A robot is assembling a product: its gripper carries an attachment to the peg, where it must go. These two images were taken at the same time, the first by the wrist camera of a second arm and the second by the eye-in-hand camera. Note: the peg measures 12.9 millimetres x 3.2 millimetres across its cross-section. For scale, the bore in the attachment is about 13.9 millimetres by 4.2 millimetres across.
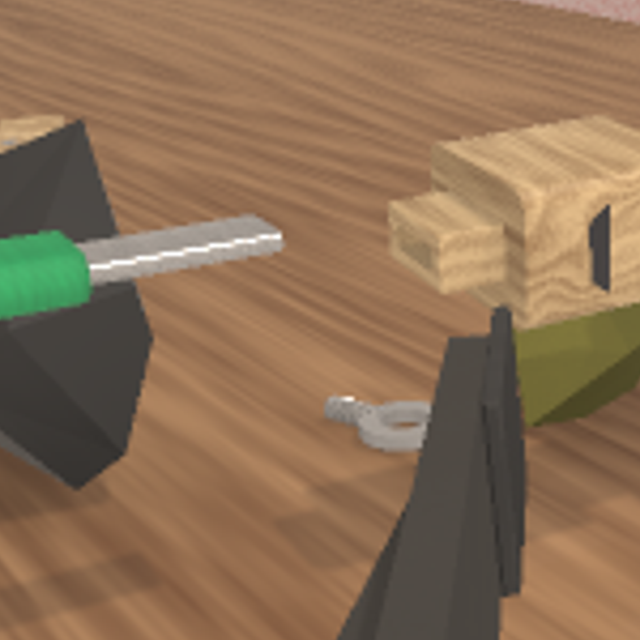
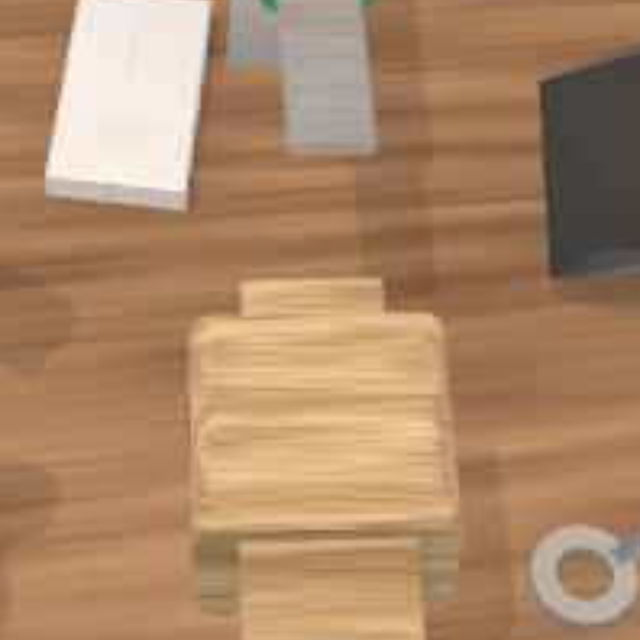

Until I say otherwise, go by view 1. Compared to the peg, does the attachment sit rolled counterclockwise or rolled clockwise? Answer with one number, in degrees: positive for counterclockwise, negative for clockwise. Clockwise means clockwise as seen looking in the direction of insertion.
3.0
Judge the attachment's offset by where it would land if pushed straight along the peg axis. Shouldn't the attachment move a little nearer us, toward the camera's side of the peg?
No
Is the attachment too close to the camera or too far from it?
Too close
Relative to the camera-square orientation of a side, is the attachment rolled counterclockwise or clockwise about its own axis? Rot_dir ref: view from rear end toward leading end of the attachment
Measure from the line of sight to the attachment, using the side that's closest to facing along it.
Counterclockwise
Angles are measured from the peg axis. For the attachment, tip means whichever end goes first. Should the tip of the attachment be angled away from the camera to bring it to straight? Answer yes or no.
no
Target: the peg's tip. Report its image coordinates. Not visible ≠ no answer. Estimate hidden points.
(266, 232)
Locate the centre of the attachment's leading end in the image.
(414, 247)
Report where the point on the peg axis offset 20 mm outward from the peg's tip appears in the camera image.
(387, 211)
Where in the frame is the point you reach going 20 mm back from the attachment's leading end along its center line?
(526, 224)
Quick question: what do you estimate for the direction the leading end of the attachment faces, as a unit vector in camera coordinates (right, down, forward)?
[-0.87, 0.17, -0.47]
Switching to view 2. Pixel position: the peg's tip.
(332, 147)
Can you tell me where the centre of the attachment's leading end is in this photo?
(310, 299)
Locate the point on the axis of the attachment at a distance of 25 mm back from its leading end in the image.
(318, 454)
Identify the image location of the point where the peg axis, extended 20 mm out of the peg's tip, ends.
(343, 263)
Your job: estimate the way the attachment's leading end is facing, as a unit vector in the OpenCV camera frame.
[-0.03, -0.88, 0.47]
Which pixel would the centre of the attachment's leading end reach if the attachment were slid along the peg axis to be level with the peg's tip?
(300, 171)
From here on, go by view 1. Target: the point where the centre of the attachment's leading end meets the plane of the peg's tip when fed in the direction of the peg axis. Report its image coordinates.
(279, 272)
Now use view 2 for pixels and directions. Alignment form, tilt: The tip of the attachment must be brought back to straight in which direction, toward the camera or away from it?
The tip must be brought back 2.1° toward the camera.
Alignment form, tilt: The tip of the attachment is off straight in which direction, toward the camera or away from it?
The tip is off straight by 2.1° away from the camera.
